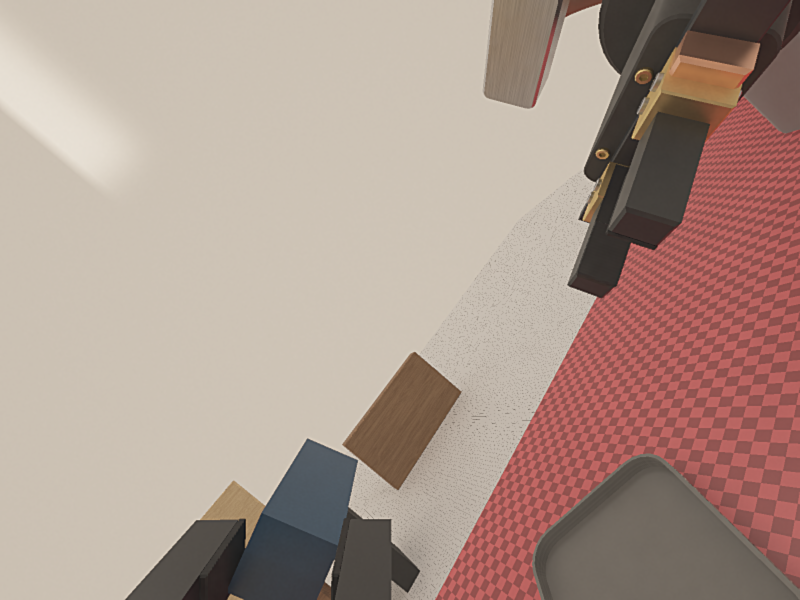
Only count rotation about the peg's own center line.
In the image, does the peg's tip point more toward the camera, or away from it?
Away

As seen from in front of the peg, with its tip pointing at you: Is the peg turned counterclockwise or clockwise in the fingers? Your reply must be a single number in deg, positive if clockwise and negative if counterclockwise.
-23
